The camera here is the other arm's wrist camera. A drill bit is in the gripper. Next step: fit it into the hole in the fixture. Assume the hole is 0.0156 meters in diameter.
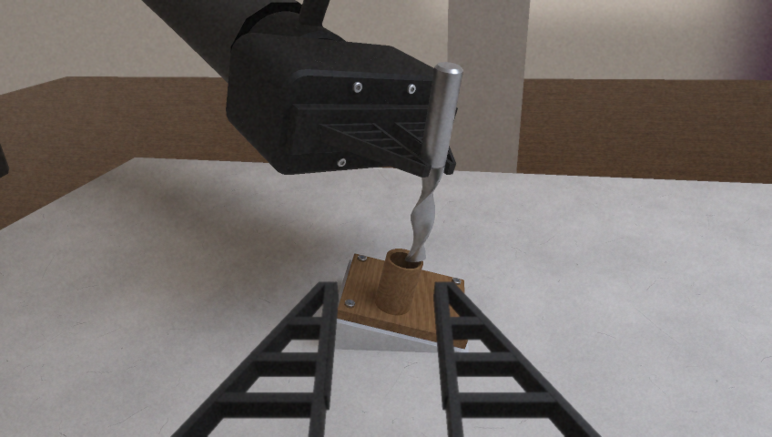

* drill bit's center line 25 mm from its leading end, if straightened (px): (427, 217)
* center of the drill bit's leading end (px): (415, 258)
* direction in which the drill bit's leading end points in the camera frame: [-0.11, 0.83, 0.55]
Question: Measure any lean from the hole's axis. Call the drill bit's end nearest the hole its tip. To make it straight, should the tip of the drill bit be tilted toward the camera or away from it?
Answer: The tip should be tilted 6.8° toward the camera.
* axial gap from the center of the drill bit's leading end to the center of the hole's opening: 2.4 mm
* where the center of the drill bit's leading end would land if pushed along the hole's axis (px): (414, 262)
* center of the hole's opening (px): (404, 259)
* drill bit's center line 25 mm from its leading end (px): (422, 218)
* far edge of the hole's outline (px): (407, 251)
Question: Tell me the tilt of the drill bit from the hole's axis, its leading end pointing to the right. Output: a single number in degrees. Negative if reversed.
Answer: 5.0
